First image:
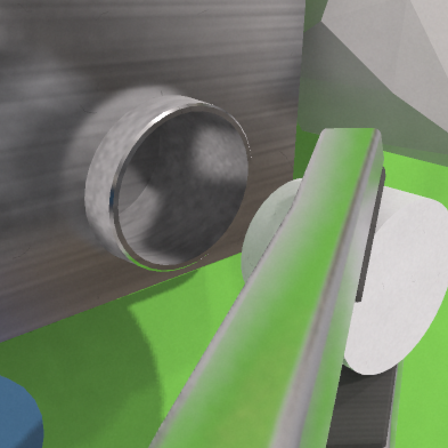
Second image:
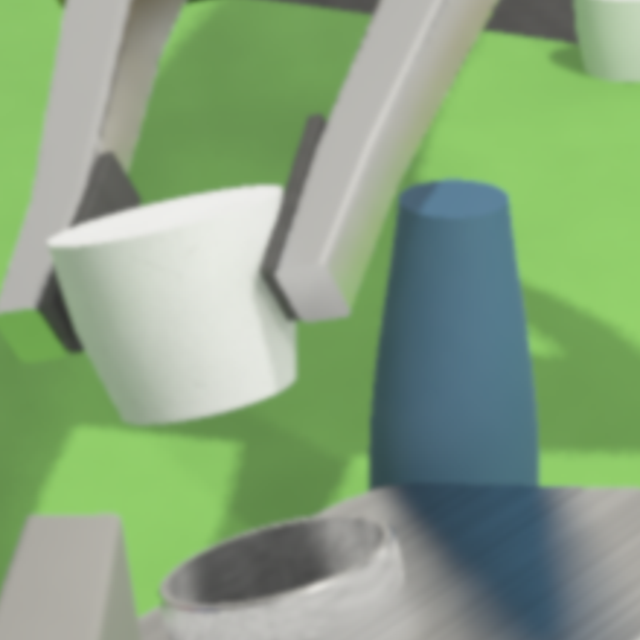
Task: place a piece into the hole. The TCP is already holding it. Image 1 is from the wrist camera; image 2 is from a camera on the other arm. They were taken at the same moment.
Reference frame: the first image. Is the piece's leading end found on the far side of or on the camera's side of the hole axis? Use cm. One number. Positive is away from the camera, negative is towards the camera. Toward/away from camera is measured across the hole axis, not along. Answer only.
0.26
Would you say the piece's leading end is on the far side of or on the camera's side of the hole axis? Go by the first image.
Far side
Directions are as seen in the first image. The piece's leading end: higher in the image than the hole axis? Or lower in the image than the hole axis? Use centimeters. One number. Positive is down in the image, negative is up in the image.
0.19
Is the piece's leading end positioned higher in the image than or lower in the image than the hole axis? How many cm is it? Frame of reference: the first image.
Lower, 0.19 cm
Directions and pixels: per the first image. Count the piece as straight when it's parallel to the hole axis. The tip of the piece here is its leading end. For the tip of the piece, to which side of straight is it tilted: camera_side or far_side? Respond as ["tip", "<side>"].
["tip", "far_side"]
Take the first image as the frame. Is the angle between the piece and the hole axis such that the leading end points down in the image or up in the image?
Up
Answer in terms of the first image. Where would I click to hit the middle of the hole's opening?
(188, 188)
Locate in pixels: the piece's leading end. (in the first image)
(291, 239)
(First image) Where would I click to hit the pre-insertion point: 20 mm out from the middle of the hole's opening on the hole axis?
(276, 221)
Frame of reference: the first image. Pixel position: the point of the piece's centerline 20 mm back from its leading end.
(385, 279)
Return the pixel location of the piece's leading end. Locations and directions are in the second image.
(208, 396)
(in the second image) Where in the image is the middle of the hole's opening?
(275, 559)
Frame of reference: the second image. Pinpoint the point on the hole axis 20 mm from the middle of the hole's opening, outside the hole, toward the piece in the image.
(237, 410)
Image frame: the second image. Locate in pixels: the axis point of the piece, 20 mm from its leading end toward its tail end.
(171, 241)
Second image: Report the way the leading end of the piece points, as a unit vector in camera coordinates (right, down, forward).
[0.20, 0.96, 0.18]
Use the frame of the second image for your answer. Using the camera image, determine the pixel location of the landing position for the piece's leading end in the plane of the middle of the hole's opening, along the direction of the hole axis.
(252, 562)
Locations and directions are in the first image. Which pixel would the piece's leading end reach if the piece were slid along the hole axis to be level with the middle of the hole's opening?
(194, 202)
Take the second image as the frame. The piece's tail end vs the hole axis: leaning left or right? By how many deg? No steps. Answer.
Right, 1.1 degrees
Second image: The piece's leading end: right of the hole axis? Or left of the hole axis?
Left
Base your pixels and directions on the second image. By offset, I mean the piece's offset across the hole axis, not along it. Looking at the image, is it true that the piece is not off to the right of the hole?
Yes
